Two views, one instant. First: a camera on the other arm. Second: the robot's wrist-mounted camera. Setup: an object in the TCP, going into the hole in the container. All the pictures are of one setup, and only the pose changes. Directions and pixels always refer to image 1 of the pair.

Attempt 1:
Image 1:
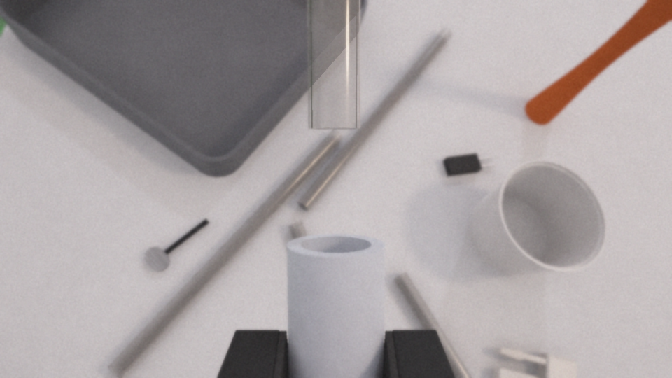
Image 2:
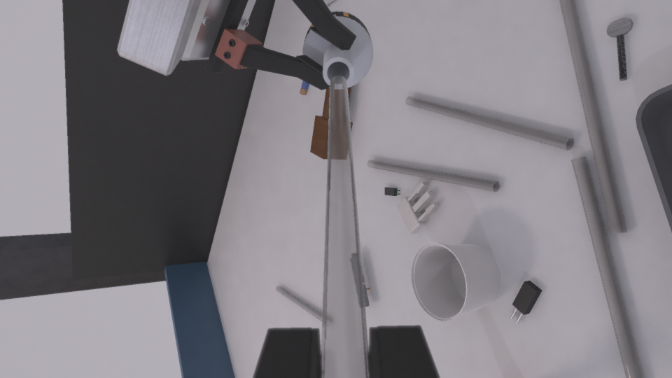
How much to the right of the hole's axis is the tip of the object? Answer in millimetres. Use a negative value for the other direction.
-0.3
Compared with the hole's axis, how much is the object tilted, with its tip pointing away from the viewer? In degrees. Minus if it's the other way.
0.0
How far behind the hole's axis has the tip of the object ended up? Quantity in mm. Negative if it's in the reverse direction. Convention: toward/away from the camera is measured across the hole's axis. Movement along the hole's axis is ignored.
-0.1
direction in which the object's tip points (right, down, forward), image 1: [0.00, 0.99, 0.11]

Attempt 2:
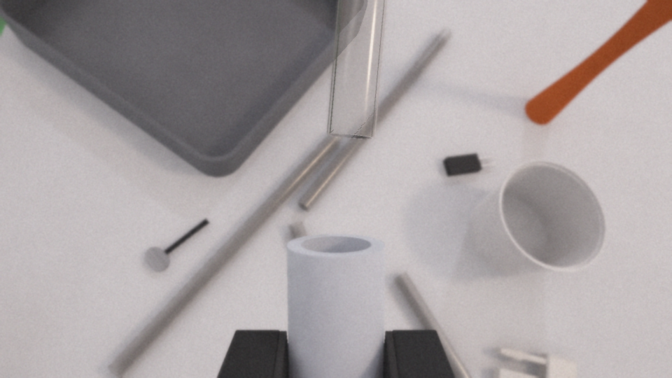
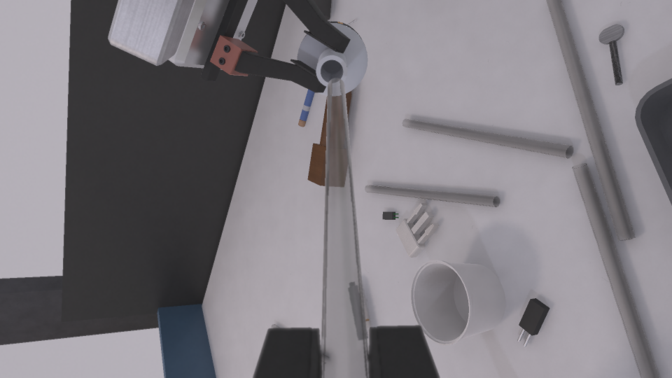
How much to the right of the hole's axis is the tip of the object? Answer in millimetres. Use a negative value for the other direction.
+2.5
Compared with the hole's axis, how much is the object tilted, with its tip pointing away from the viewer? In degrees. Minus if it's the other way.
-3.4
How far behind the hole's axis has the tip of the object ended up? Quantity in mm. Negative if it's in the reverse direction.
+4.0
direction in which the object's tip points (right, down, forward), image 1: [-0.09, 0.99, 0.05]

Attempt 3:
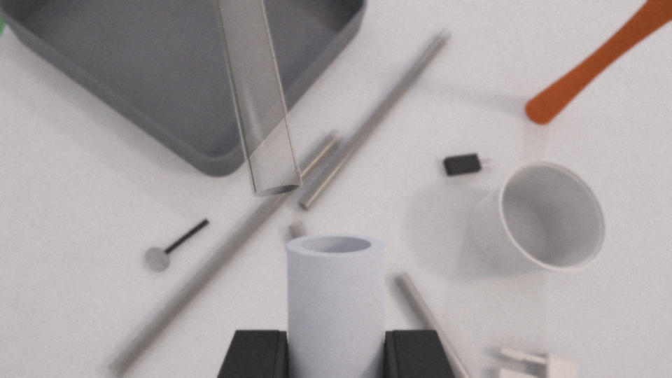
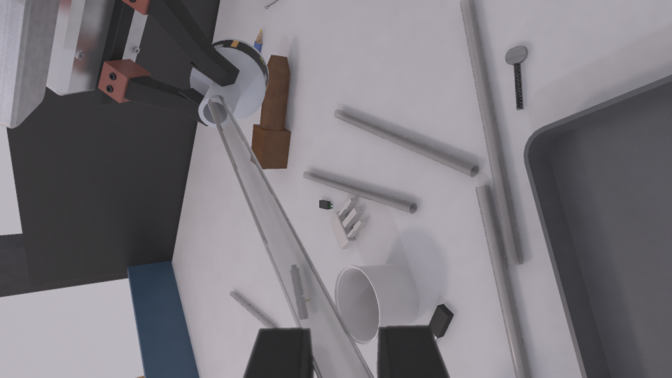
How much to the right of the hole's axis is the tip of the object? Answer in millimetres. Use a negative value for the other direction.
-9.6
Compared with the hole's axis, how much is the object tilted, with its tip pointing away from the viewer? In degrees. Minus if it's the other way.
-15.7
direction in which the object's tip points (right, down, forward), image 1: [0.22, 0.96, -0.15]
